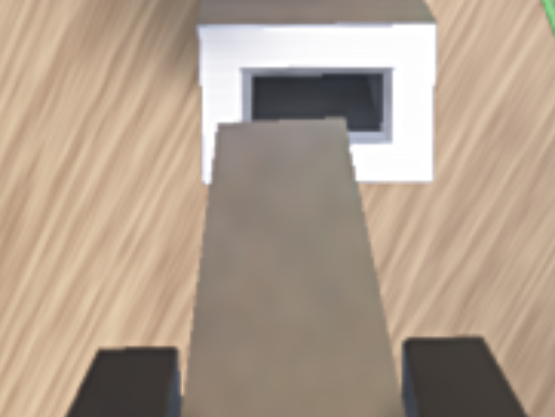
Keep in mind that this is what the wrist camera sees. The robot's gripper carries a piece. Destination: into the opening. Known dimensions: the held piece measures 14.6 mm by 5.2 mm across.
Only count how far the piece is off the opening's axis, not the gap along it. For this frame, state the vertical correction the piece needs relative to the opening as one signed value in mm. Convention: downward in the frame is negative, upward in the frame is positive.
-2 mm

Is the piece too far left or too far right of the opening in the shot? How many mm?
Left, 5 mm
